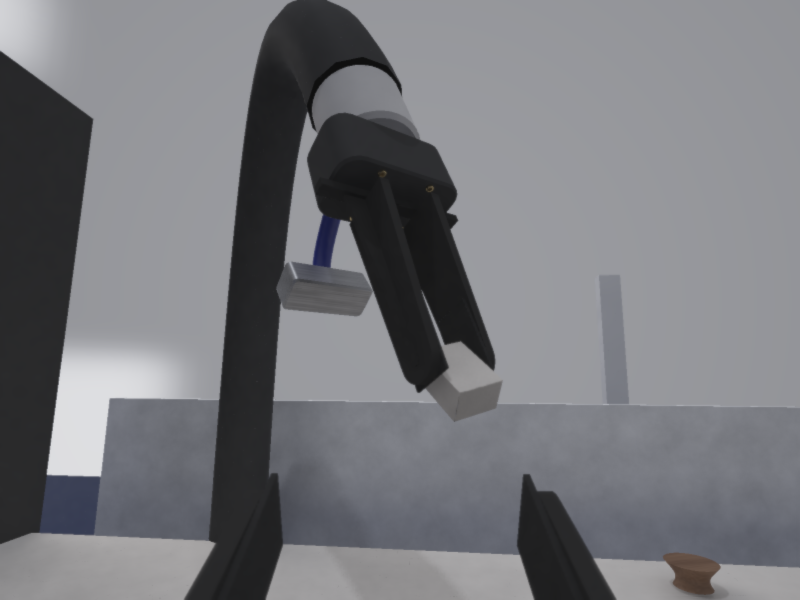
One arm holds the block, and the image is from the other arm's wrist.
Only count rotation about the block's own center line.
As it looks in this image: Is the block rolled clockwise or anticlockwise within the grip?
anticlockwise
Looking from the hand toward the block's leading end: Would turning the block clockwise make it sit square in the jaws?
no
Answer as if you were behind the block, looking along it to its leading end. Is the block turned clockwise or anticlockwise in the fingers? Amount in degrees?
clockwise, 16°
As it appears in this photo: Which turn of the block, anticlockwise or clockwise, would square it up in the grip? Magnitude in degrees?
clockwise, 16°
